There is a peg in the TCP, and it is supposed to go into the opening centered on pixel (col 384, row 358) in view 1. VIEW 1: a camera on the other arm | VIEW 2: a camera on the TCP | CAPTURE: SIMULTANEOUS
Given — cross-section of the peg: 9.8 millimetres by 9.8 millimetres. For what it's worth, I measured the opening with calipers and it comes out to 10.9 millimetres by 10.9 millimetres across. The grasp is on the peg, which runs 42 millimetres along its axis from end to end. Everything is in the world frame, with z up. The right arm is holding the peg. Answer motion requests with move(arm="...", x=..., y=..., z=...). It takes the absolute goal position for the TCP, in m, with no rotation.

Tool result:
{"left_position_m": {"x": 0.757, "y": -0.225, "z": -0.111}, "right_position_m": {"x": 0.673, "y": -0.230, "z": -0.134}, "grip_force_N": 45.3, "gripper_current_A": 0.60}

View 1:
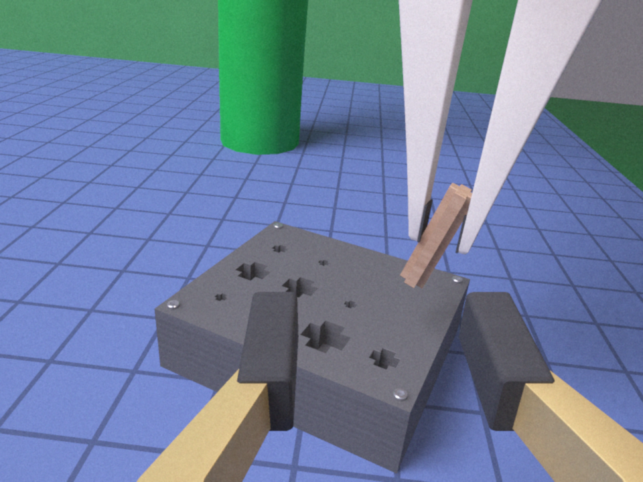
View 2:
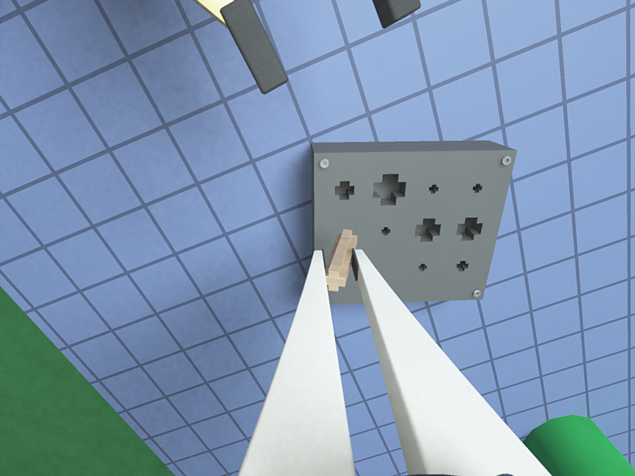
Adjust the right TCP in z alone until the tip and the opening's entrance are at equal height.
move(arm="right", x=0.673, y=-0.230, z=-0.162)

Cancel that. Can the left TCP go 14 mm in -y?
move(arm="left", x=0.757, y=-0.239, z=-0.111)
